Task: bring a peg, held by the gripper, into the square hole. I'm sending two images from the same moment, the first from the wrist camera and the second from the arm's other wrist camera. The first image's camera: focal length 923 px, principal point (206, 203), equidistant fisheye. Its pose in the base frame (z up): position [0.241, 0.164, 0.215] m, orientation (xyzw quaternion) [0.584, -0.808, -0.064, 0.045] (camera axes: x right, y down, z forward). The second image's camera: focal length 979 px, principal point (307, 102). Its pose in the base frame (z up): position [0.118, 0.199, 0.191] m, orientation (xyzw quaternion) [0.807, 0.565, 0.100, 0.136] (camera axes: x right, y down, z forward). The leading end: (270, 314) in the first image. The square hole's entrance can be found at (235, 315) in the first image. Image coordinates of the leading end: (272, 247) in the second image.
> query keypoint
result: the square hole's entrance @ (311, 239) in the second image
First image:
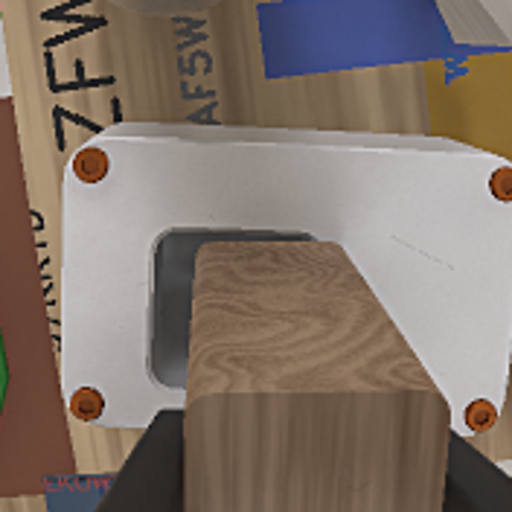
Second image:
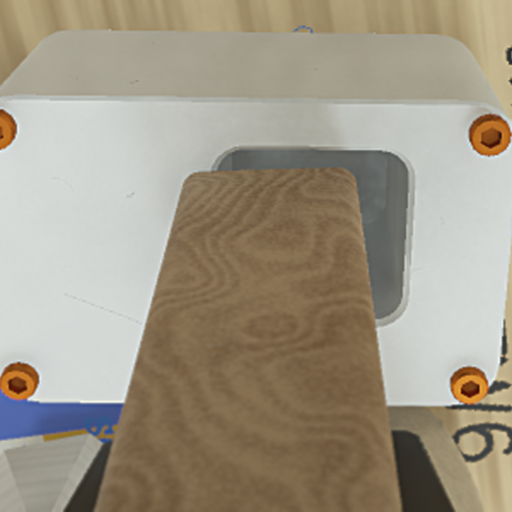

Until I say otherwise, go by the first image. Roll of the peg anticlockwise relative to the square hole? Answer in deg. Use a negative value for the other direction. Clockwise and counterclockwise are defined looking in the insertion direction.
2.5

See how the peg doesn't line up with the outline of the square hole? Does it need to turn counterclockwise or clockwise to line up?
clockwise

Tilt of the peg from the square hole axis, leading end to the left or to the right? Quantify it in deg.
Right, 0.1 degrees
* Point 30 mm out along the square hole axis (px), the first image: (240, 365)
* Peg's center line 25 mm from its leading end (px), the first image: (279, 355)
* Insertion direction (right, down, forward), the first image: [0.00, -0.16, 0.99]
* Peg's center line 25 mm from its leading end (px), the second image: (267, 328)
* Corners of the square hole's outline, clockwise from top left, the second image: (215, 150), (411, 153), (401, 323), (218, 321)
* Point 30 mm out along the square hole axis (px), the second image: (314, 337)
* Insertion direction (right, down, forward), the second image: [-0.01, -0.33, 0.94]
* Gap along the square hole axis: 1.5 mm
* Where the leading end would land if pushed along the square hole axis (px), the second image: (272, 243)
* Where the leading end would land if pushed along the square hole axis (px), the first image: (269, 312)
